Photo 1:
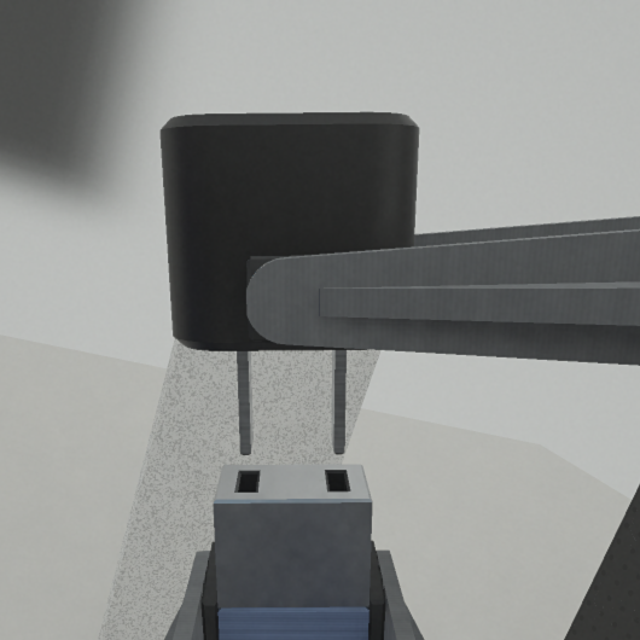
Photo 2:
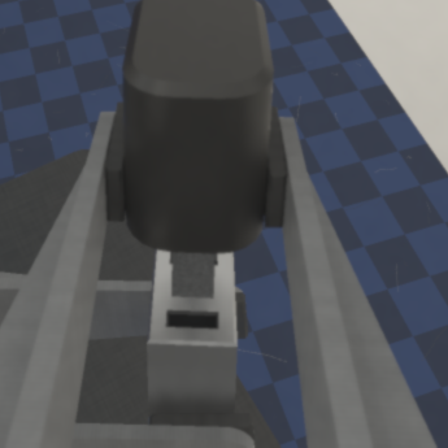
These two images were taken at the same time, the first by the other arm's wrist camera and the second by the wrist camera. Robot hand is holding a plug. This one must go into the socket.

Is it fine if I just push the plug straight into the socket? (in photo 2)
Yes. It's lined up and straight, so guide it straight in.
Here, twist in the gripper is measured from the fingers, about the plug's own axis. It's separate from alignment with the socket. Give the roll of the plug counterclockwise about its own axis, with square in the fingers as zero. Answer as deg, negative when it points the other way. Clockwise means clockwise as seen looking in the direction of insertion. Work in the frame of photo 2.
0.0
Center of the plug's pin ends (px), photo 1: (292, 448)
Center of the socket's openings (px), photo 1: (292, 480)
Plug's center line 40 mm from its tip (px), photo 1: (289, 138)
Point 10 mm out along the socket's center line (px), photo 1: (292, 413)
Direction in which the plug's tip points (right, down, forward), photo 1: [0.01, 0.95, 0.32]
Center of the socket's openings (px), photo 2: (193, 287)
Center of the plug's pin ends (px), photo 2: (193, 263)
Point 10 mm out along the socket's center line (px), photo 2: (193, 238)
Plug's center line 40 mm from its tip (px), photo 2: (198, 40)
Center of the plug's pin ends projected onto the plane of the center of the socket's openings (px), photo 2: (193, 287)
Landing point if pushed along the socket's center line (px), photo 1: (292, 480)
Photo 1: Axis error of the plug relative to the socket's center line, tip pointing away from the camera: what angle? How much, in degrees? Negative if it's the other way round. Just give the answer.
-0.6
